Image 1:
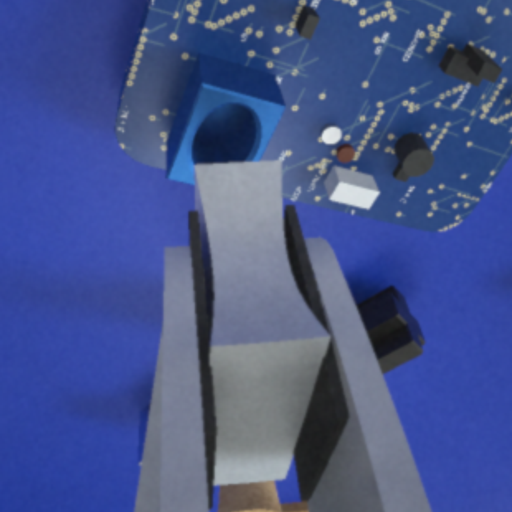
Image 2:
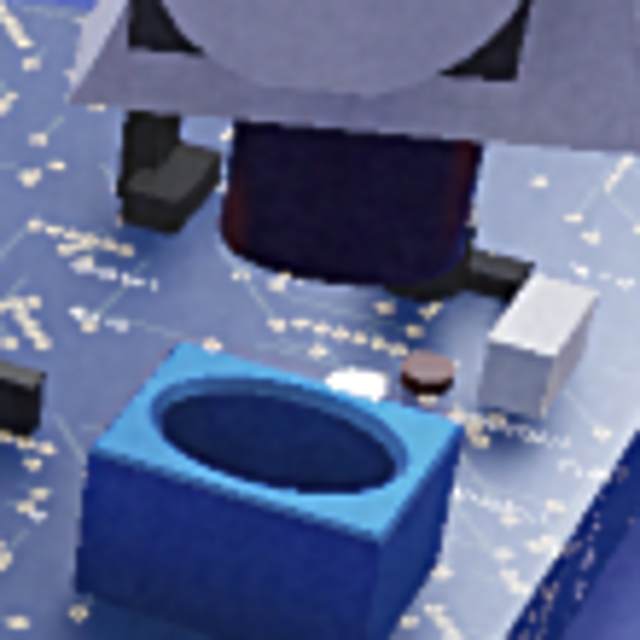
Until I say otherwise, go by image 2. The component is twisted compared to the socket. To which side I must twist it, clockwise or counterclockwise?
Clockwise
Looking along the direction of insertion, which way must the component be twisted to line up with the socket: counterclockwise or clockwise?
clockwise
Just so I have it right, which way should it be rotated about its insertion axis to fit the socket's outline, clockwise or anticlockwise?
Clockwise
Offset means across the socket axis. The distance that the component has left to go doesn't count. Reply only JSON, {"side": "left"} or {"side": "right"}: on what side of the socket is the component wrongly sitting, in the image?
{"side": "right"}
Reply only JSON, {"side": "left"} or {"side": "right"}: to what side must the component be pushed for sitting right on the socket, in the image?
{"side": "left"}
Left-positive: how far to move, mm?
2 mm
